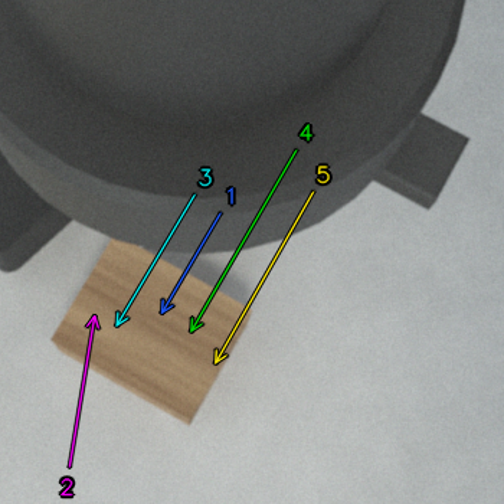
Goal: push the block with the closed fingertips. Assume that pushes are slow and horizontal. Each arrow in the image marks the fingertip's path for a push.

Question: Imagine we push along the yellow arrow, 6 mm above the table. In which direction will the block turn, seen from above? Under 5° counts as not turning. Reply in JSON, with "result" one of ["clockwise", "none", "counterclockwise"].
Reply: {"result": "clockwise"}
